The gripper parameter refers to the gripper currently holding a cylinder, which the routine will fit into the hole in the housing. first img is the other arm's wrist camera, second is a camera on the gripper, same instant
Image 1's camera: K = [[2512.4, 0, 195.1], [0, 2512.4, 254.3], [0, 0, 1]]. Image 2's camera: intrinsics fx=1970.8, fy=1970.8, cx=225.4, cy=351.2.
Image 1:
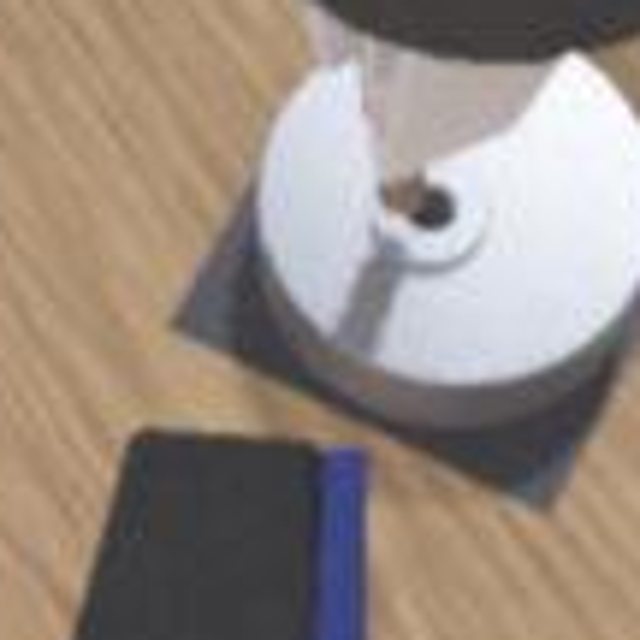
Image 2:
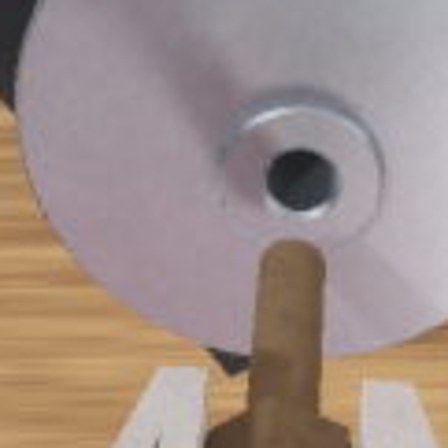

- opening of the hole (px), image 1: (430, 207)
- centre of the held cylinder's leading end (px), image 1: (400, 195)
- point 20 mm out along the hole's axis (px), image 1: (439, 132)
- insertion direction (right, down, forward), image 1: [0.04, 0.38, 0.92]
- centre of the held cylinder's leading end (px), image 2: (292, 267)
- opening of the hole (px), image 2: (300, 183)
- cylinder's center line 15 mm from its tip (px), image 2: (285, 371)
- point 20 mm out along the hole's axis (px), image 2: (291, 313)
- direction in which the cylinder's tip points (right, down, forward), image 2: [0.06, -0.55, 0.83]
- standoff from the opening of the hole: 7 mm
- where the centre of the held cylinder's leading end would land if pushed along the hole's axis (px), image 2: (295, 226)
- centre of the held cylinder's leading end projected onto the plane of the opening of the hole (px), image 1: (398, 219)
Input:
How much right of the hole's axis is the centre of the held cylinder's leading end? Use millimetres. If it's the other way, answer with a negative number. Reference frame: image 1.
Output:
-4
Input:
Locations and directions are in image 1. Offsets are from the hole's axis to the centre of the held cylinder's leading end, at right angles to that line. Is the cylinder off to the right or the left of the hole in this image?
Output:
The left
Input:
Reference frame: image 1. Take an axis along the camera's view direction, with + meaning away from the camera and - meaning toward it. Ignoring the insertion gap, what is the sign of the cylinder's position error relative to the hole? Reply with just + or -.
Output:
-
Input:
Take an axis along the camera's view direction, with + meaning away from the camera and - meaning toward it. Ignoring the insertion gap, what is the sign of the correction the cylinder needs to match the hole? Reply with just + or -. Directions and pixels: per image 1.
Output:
+
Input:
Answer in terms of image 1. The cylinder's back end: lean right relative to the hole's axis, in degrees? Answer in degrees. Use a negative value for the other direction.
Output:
-0.1
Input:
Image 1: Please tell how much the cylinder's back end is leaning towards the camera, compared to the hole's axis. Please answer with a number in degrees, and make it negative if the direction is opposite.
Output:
+0.2
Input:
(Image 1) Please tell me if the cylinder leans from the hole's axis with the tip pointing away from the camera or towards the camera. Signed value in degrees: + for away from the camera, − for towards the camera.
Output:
+0.2
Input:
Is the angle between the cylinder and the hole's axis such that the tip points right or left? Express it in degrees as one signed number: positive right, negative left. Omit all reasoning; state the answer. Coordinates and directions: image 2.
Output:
-0.1
